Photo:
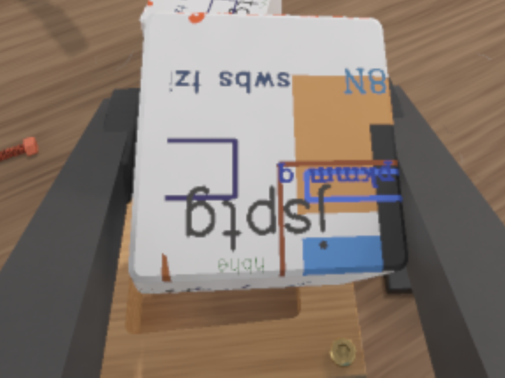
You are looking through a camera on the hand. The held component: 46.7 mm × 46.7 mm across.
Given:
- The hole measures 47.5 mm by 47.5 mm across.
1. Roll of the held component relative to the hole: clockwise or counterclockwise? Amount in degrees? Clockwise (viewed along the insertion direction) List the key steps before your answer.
Across its bottom, its midline runs from (146, 178) to (338, 175)
Matched to the hole, that would run from (146, 179) to (338, 174)
So it's rolled about 1° clockwise
So: clockwise, 1 deg

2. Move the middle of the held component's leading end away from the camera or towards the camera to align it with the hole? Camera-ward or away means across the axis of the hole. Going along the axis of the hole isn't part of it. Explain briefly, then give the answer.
Bottom at (245, 177), hole at (214, 239)
Gap along the axis ≈ 52.3 mm
Pushed straight in, it lands at (252, 272)
Its miss has a component of 40.1 px towards the camera
Scale that way ≈ 3.42 px/mm
Offset = 40.1 / 3.42 = 11.7 mm
So: away

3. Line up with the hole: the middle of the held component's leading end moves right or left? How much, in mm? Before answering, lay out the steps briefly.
Bottom at (245, 177), hole at (214, 239)
Gap along the axis ≈ 52.3 mm
Pushed straight in, it lands at (252, 272)
Its miss has a component of 34.4 px right
Scale that way ≈ 3.5 px/mm
Offset = 34.4 / 3.5 = 9.8 mm
So: left, 9.8 mm

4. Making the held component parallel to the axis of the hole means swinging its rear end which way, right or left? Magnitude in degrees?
left, 6 deg

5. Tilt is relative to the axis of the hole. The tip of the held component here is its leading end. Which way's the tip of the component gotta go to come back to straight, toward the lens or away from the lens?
Toward

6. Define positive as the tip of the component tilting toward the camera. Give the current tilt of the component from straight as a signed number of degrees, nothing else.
-20
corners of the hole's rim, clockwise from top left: (139, 173), (288, 161), (302, 317), (124, 335)
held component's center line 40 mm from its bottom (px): (270, 134)
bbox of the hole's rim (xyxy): [124, 161, 302, 335]
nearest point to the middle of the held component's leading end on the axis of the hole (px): (198, 140)
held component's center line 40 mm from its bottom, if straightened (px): (236, 68)
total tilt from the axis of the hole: 21 deg
